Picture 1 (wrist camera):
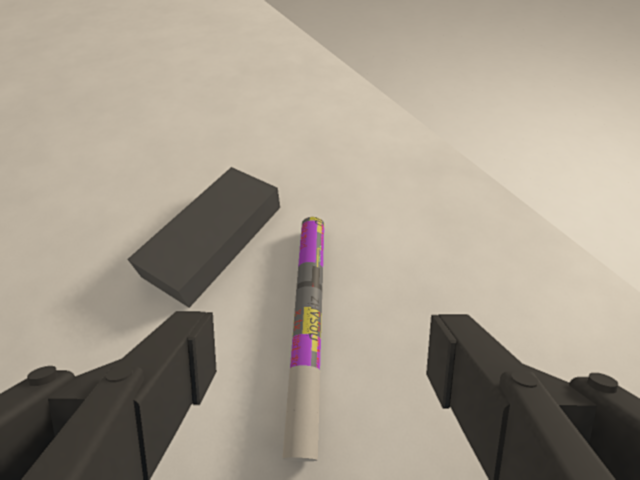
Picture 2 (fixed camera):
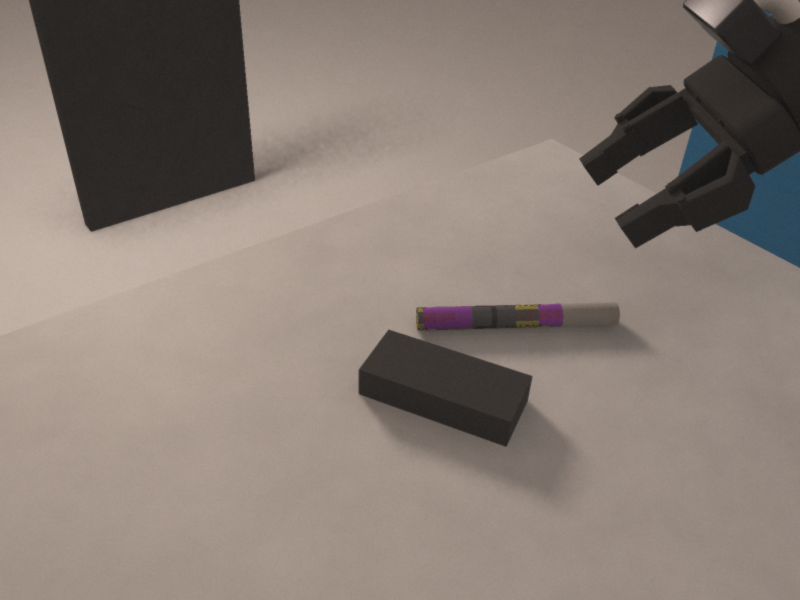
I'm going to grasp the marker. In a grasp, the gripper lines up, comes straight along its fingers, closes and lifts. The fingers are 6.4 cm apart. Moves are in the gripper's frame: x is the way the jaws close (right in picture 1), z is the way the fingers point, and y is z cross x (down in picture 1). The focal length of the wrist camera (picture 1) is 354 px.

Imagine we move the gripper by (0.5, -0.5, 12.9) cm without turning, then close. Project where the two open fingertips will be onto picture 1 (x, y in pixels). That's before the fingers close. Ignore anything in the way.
(280, 235) and (378, 236)

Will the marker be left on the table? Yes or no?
No

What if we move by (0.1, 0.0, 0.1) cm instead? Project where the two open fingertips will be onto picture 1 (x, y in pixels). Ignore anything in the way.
(220, 340) and (431, 342)

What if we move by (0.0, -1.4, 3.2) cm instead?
(238, 267) and (406, 269)
